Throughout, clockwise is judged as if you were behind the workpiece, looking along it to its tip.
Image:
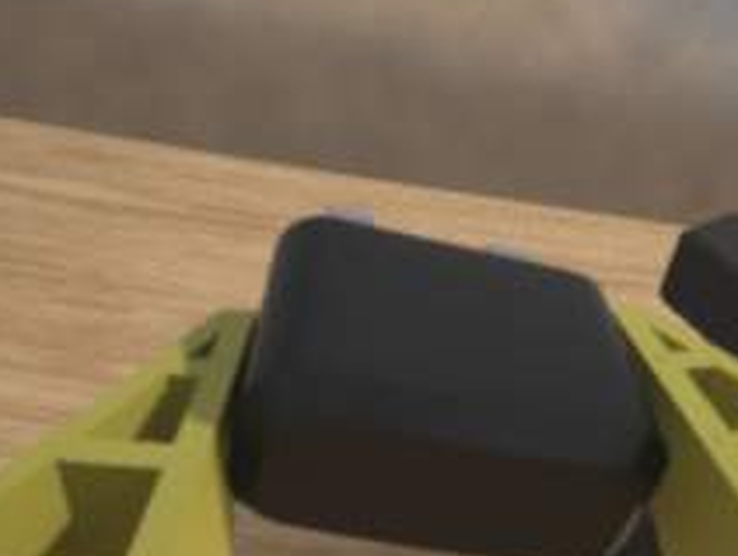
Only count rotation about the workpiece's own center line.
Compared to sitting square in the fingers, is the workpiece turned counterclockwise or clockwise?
clockwise
